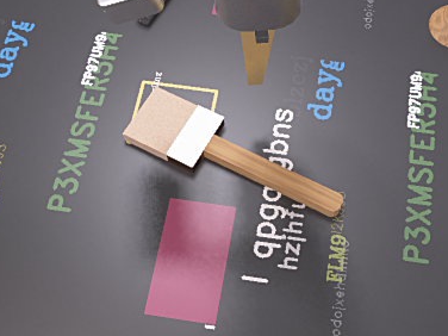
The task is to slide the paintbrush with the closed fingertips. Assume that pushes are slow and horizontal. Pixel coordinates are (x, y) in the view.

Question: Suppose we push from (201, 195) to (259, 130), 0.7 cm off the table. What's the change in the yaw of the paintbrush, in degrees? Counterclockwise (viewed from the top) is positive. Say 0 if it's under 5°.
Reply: 32
